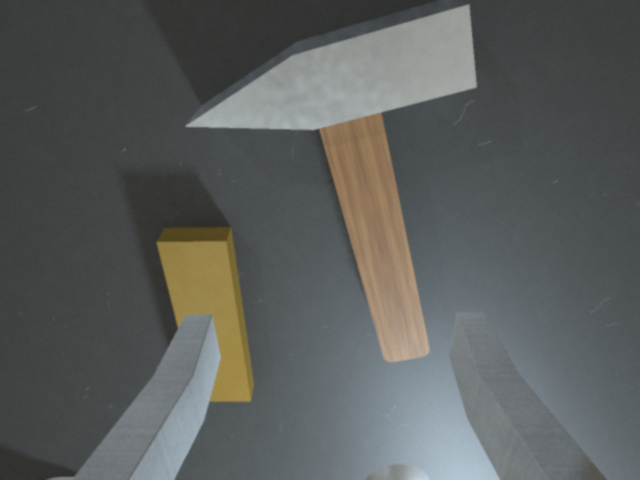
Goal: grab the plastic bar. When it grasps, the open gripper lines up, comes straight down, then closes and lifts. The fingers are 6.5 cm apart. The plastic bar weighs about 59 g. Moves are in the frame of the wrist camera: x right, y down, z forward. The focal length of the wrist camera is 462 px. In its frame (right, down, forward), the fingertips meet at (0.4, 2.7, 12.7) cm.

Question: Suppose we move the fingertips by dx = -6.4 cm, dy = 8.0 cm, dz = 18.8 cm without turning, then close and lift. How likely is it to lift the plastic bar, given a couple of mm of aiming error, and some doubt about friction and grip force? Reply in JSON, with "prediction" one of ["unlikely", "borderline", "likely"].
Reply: {"prediction": "borderline"}
